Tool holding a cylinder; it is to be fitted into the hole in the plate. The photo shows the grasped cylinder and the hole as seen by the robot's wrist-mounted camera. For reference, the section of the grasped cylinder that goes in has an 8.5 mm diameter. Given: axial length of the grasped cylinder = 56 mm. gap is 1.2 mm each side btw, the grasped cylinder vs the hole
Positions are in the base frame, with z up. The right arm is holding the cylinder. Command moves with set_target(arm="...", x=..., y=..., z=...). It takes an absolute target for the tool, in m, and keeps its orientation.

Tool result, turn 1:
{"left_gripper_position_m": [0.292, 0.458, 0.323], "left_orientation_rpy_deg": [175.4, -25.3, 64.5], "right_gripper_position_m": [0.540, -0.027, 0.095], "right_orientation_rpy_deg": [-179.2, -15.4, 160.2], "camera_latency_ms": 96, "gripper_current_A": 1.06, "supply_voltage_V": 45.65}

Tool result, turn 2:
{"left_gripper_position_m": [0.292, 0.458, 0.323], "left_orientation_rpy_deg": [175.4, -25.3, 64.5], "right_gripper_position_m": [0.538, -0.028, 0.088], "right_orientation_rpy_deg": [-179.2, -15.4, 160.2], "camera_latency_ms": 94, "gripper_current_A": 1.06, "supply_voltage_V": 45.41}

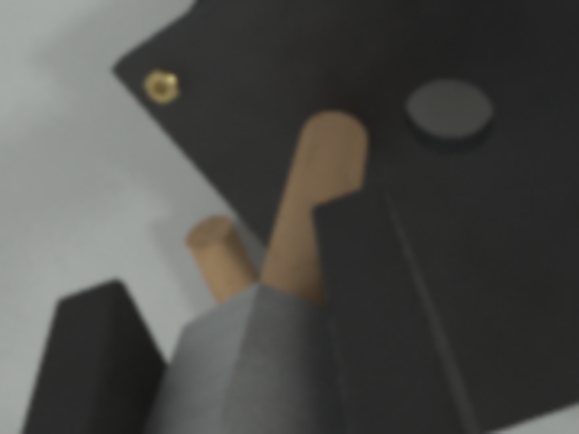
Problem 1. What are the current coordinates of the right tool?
[0.538, -0.028, 0.088]

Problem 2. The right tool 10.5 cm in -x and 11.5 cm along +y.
set_target(arm="right", x=0.433, y=0.087, z=0.088)
